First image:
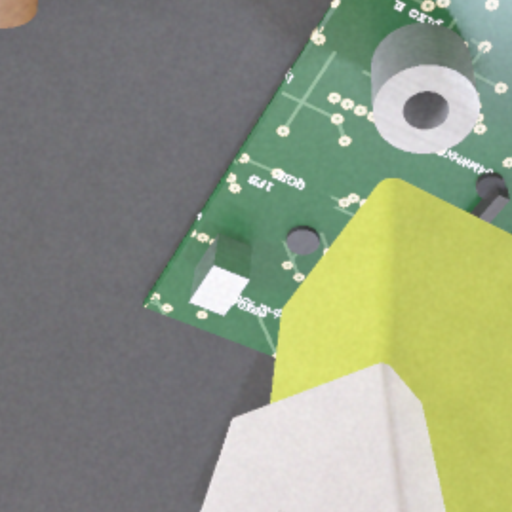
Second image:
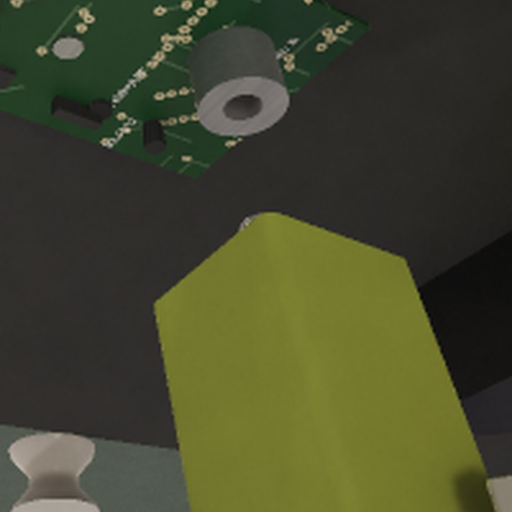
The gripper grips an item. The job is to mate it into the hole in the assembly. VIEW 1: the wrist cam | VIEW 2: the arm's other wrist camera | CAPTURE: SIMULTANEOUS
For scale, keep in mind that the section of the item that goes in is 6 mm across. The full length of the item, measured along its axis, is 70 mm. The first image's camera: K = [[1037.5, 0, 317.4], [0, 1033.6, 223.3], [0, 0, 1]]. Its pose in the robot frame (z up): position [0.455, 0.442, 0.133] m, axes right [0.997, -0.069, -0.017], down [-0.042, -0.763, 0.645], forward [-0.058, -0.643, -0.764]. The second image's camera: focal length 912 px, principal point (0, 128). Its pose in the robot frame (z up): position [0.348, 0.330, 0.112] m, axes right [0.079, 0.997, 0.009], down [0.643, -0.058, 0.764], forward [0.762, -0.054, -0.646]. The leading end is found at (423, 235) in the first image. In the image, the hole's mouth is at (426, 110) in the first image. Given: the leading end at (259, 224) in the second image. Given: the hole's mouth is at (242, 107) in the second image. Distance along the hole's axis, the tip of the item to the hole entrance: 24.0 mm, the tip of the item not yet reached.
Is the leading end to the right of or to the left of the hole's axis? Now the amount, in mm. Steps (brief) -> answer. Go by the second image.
Leading end at (259, 224), hole at (242, 107)
Gap along the axis ≈ 24.0 mm
Pushed straight in, it lands at (231, 100)
Its miss has a component of 9.7 px to the left
Scale that way ≈ 6.37 px/mm
Offset = 9.7 / 6.37 = 1.5 mm
Answer: Left, 1.5 mm
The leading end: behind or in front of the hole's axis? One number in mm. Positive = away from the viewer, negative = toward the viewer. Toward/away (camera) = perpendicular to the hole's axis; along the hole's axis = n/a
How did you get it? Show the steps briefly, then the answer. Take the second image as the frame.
The second image: leading end at (259, 224), hole at (242, 107)
The first image: leading end at (423, 235), hole at (426, 110)
Let g be the gap along the axis, d the offset away from the second image's camera, and s the offset to the right in the second image
s ≈ -1.5 mm
In the second image it looks 17.0 mm out along the axis: 0.77 g + 0.64 d = 17.0
In the first image it looks -2.0 mm across the axis (right is positive): 0.98 d - 0.17 s = -2.0
Solving: g = 24.0 mm, d = -2.3 mm
Answer: -2.3
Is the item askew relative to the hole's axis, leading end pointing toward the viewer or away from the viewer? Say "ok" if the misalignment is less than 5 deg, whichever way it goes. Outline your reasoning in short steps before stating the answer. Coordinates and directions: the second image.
Leading end at (259, 224)
30 mm back along its center line: (314, 420)
If it were straight, that would be at (306, 426)
The difference has a component of 4.3 px toward the viewer
At about 3.12 px/mm, that's 4.3 / 3.12 = 1.4 mm
Its tail end leans asin(1.4 / 30) = 3° that way, so its leading end points away from the viewer
Answer: ok
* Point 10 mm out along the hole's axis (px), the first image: (430, 153)
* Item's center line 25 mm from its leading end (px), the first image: (424, 390)
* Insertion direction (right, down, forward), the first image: [0.02, -0.65, 0.76]
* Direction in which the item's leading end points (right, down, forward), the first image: [0.07, -0.63, 0.77]
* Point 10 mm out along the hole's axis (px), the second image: (254, 155)
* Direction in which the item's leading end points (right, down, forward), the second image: [-0.03, -0.73, 0.69]
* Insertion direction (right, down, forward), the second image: [-0.01, -0.76, 0.65]
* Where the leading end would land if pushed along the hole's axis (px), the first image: (412, 123)
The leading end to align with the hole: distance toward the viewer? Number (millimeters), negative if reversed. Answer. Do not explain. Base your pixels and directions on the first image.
+1.9
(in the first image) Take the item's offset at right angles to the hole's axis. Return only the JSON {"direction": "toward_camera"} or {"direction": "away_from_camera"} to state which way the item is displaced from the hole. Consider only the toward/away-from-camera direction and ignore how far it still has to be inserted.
{"direction": "away_from_camera"}
